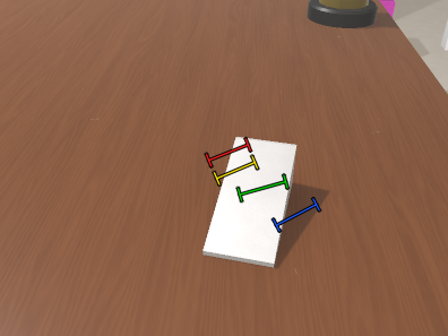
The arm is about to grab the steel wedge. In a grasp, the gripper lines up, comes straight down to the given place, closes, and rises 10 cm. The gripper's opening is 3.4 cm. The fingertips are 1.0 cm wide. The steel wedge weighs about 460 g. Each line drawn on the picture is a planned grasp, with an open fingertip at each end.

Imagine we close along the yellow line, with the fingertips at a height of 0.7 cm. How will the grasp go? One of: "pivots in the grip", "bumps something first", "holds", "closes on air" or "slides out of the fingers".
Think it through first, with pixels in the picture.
Open fingertips: [216, 178] and [254, 162]
Way in: clear.
The fingers overlap it by 2.4 cm from their tips.
They meet a corner or a slope.
That's too steep for friction to hold.
Answer: slides out of the fingers
